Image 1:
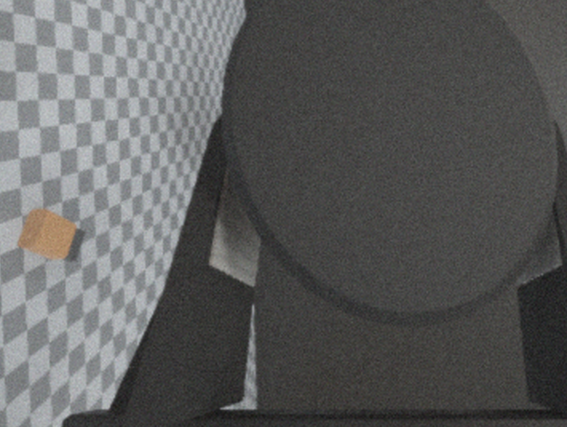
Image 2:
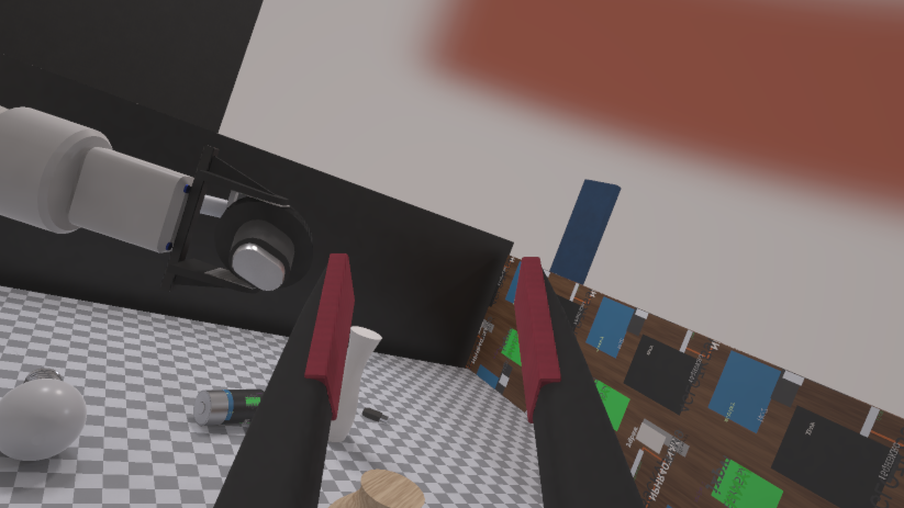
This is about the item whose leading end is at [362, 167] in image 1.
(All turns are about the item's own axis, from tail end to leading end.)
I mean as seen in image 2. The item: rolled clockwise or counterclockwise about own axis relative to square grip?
Clockwise

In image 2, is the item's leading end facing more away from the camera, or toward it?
Toward

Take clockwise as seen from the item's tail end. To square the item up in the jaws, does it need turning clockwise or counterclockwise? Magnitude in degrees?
Clockwise, 20°

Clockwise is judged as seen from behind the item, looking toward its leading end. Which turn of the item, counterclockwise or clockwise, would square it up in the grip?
Clockwise

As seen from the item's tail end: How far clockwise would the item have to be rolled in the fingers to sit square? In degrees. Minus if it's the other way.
20
